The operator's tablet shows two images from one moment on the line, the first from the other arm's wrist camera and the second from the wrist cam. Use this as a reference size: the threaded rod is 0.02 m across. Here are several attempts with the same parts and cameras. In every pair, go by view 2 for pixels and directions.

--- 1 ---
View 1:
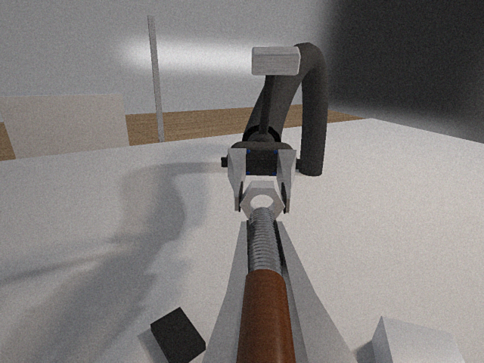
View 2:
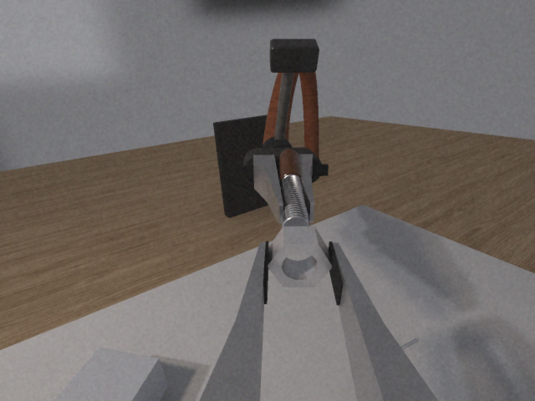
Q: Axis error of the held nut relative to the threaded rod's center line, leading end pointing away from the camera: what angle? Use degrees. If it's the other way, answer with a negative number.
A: 0
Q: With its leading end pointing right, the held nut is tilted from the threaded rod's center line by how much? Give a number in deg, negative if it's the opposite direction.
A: 0
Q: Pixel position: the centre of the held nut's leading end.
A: (297, 247)
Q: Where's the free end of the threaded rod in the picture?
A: (296, 228)

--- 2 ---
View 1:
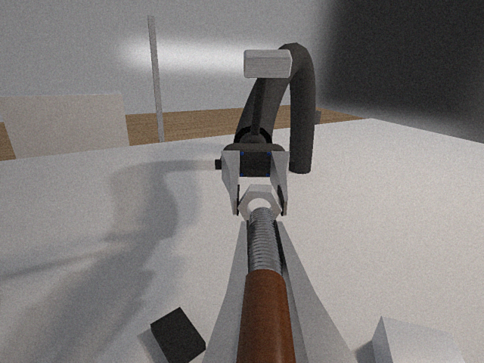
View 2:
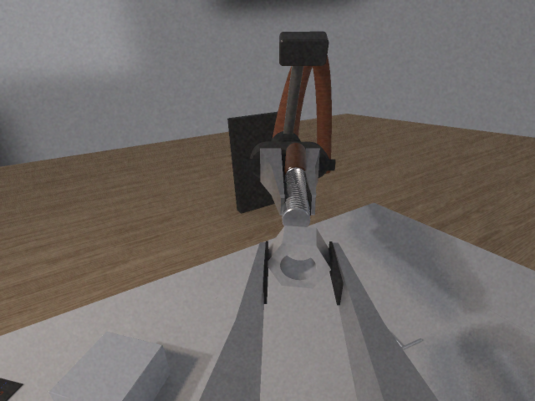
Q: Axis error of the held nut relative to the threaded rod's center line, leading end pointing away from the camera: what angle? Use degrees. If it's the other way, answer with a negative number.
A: 0
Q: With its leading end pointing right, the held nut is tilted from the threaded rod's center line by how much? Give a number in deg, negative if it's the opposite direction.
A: 3
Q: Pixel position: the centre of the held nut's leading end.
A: (299, 247)
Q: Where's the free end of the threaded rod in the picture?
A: (296, 220)

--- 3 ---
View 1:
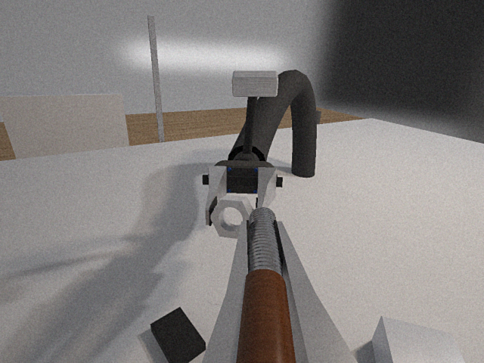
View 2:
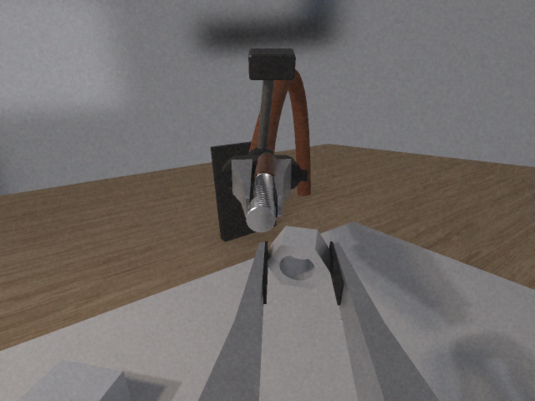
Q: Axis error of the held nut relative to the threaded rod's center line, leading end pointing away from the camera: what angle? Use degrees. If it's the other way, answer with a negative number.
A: -10
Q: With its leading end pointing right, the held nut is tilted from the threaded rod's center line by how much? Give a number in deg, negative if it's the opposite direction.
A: 11
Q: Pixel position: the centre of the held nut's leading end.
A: (300, 247)
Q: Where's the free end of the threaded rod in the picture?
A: (260, 220)

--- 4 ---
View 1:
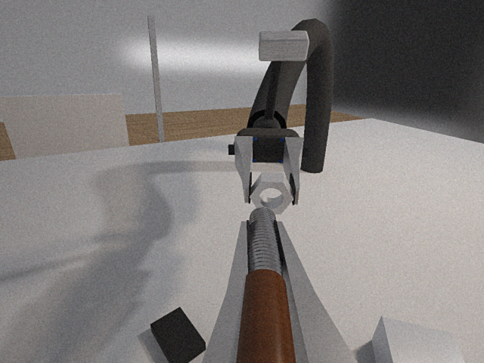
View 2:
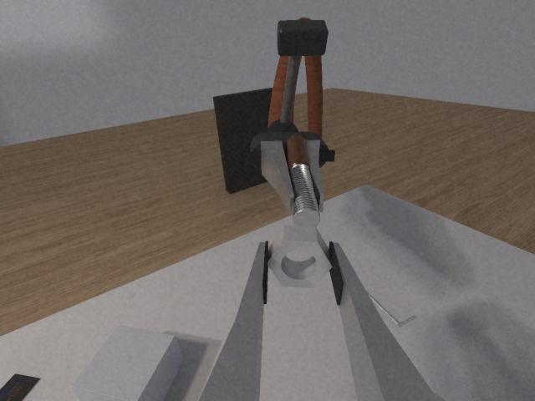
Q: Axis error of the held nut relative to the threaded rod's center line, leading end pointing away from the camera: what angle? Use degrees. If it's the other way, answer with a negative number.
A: 9
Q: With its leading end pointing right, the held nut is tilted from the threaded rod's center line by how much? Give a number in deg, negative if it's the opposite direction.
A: 2
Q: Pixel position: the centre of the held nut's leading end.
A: (298, 248)
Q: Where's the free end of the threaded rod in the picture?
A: (306, 220)
